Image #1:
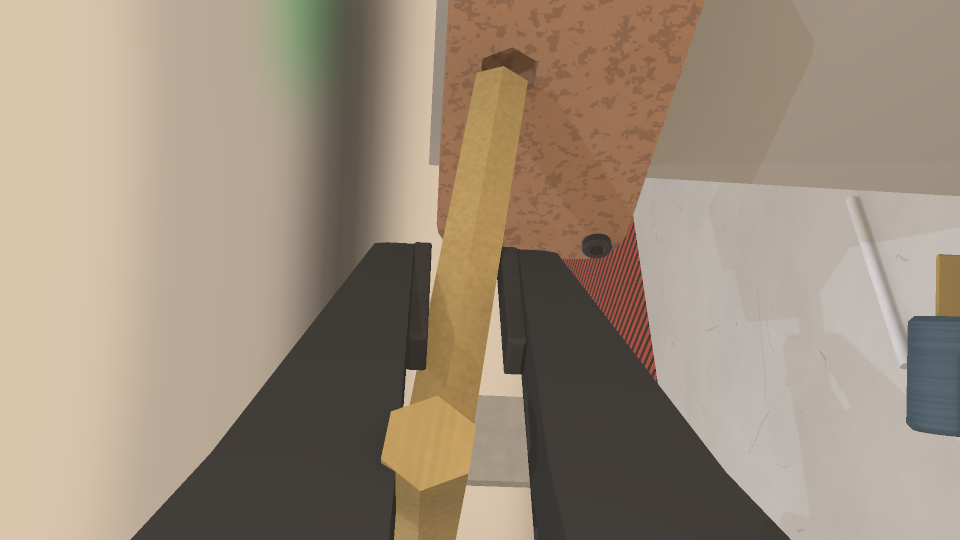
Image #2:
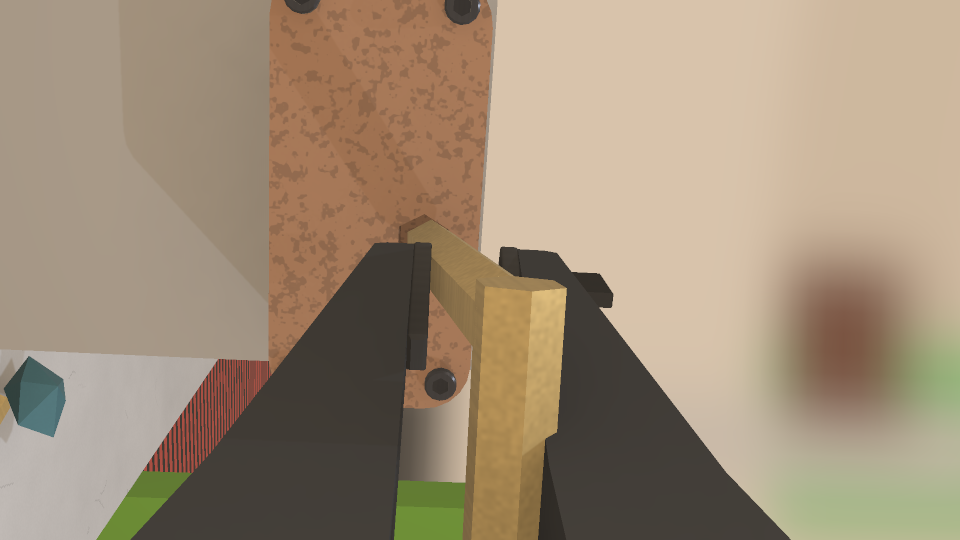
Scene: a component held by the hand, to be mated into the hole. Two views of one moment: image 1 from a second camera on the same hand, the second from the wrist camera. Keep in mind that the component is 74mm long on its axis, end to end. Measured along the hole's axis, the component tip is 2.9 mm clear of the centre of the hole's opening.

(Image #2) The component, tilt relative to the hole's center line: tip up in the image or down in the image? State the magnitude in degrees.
6° down
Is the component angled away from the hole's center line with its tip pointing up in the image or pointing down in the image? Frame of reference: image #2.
Down
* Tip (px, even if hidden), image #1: [501, 84]
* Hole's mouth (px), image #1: [508, 73]
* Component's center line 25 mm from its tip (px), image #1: [478, 209]
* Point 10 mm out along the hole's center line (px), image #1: [509, 115]
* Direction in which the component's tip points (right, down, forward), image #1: [0.14, -0.84, 0.52]
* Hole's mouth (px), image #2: [422, 241]
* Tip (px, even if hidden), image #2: [429, 245]
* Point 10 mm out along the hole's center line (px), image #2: [421, 254]
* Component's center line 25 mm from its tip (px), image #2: [450, 265]
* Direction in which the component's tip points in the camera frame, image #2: [-0.18, -0.15, 0.97]
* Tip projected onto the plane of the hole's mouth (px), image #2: [429, 241]
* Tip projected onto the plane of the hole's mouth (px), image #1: [501, 73]
